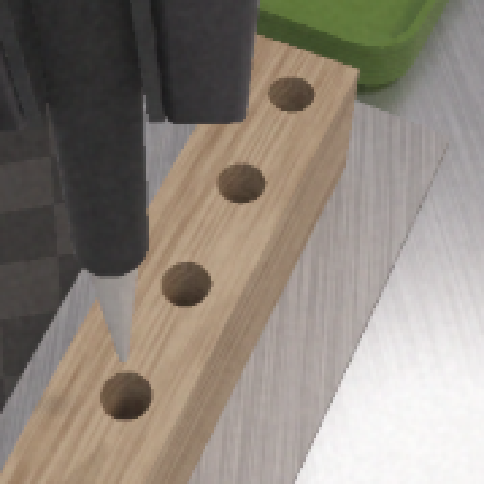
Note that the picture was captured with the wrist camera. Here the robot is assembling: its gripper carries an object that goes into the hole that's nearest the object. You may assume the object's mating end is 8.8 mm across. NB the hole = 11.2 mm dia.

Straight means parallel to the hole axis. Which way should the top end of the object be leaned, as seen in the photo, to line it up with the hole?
Left

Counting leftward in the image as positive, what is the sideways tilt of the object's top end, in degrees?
-4°

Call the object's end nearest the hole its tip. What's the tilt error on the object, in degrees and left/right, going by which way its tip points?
4° left

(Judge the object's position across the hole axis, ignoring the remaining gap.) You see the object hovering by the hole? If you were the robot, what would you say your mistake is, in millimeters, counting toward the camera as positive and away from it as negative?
+3.5 mm

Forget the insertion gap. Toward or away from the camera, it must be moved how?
Away from the camera

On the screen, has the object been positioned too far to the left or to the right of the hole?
It has been positioned too far to the right.

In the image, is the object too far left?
No
